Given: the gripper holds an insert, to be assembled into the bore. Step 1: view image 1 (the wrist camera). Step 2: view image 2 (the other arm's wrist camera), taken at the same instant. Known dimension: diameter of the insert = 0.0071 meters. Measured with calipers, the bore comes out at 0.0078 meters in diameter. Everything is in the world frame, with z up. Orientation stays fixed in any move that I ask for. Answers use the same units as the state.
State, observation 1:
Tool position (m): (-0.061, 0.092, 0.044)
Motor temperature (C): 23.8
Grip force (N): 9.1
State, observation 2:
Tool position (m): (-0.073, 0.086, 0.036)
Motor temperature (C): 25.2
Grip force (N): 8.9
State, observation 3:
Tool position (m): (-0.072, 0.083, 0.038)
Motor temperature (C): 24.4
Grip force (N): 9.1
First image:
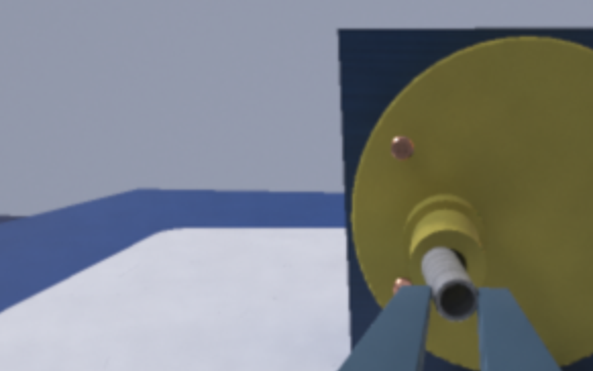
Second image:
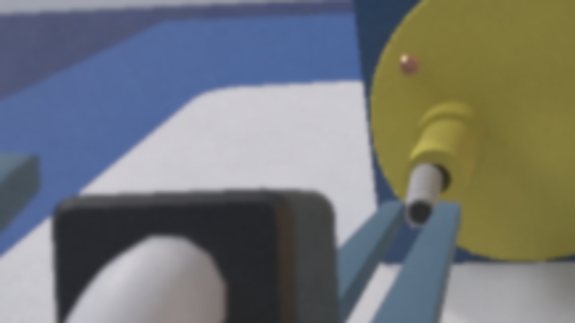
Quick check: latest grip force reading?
9.1 N
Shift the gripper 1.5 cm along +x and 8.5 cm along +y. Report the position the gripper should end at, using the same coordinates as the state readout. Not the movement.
(-0.057, 0.168, 0.038)
